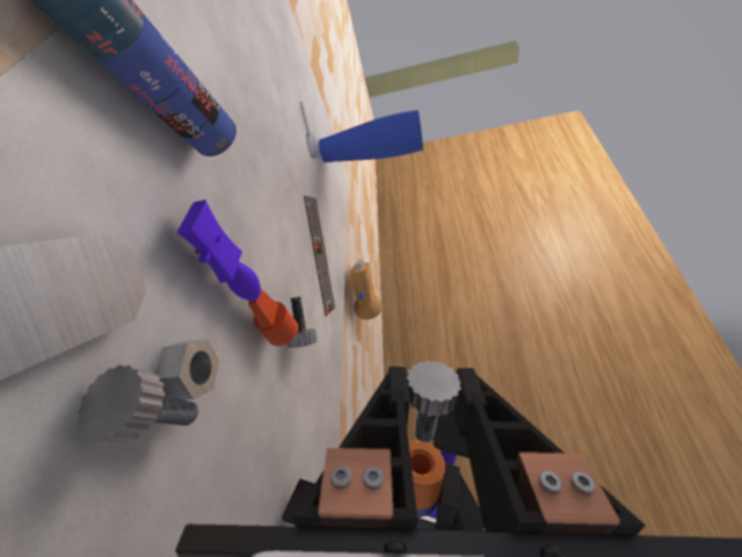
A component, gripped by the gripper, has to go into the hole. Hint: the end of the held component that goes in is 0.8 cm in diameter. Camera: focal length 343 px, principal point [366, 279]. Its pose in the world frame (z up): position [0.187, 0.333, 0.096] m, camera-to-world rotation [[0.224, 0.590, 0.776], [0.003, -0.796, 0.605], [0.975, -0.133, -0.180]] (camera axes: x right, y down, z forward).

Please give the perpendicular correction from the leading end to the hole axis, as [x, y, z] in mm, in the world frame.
[-1.1, -2.6, 0.0]
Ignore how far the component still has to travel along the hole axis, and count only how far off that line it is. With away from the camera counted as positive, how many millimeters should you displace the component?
-2.7 mm
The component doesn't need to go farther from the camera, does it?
No, it doesn't.
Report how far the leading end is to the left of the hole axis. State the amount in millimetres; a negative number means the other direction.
0.5
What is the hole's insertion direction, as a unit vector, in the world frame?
[0.90, -0.38, -0.22]
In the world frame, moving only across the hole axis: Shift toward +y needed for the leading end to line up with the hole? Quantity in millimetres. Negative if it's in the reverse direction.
-2.6
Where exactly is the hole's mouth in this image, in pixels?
[420, 462]
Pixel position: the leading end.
[424, 434]
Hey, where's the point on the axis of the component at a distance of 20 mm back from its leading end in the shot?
[430, 400]
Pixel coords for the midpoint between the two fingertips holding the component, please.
[428, 383]
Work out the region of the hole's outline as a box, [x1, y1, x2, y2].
[409, 451, 432, 472]
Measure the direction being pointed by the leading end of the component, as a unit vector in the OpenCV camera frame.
[-0.03, 0.86, 0.51]
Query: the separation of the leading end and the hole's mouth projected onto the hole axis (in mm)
14.5
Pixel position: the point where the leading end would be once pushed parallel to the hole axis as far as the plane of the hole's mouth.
[420, 455]
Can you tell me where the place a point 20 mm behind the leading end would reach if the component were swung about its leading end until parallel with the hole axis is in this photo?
[429, 400]
